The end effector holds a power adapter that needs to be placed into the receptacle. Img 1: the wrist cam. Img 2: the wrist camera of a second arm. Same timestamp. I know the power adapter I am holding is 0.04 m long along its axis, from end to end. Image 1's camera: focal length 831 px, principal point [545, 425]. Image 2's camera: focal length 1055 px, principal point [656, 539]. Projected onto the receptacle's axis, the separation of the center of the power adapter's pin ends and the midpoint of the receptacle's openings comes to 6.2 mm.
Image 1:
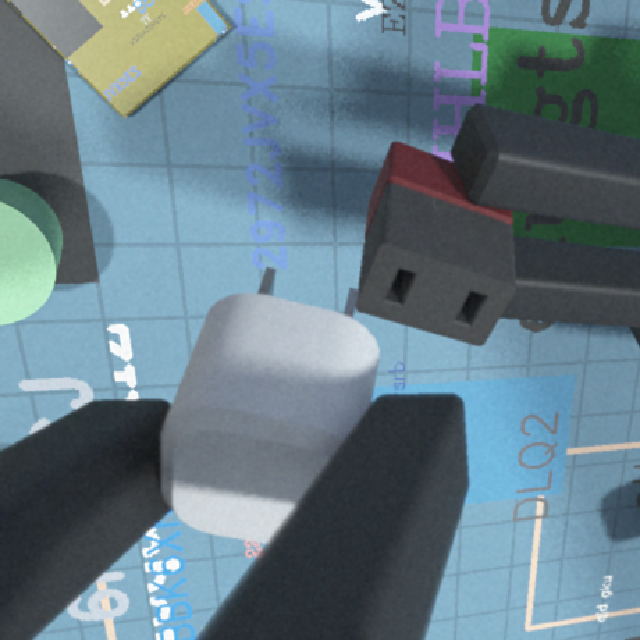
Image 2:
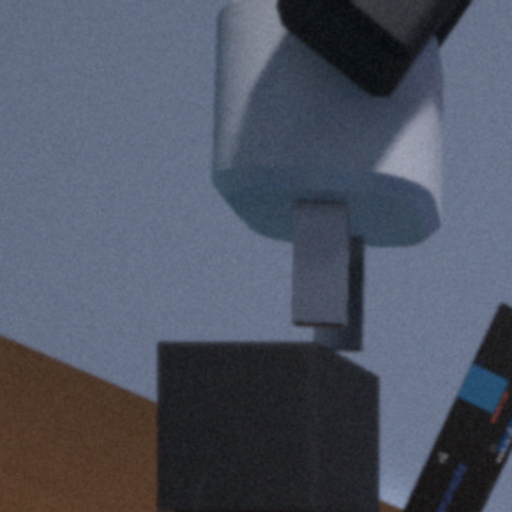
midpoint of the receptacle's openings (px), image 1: [435, 298]
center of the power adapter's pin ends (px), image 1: [311, 291]
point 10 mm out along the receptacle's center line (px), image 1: [433, 340]
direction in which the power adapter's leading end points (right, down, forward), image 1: [-0.01, -0.76, 0.65]
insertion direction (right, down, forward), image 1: [-0.06, -0.78, 0.63]
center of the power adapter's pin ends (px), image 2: [329, 339]
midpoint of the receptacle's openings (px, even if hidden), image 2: [278, 361]
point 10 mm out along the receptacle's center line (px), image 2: [278, 269]
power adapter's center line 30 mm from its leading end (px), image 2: [334, 110]
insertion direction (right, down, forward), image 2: [0.00, 1.00, 0.00]
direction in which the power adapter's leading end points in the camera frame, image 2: [-0.01, 1.00, -0.06]
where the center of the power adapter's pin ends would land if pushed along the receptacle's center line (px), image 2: [329, 387]
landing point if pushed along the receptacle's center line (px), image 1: [315, 266]
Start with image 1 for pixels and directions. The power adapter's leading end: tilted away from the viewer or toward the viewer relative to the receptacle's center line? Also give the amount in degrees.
away, 1°
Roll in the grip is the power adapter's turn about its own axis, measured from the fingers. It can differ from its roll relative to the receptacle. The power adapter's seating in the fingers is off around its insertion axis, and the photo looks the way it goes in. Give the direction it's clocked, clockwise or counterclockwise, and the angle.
clockwise, 21°
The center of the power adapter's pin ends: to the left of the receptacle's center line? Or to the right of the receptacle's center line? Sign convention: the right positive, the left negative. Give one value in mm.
-20.0
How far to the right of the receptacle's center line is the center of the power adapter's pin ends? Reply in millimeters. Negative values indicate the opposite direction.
-20.0
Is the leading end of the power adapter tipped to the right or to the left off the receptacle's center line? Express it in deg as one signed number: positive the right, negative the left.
3
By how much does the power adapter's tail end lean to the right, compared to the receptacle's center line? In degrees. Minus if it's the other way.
-3
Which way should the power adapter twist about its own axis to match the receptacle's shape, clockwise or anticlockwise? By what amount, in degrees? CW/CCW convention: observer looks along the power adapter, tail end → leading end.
clockwise, 6°
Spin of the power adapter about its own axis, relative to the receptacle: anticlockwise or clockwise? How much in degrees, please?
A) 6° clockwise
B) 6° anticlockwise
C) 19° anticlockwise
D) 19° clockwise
B
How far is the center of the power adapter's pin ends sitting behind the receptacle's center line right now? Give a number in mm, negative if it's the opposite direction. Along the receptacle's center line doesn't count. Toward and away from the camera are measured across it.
-3.5
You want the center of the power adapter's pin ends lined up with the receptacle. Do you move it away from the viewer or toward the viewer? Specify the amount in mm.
away, 3.5 mm
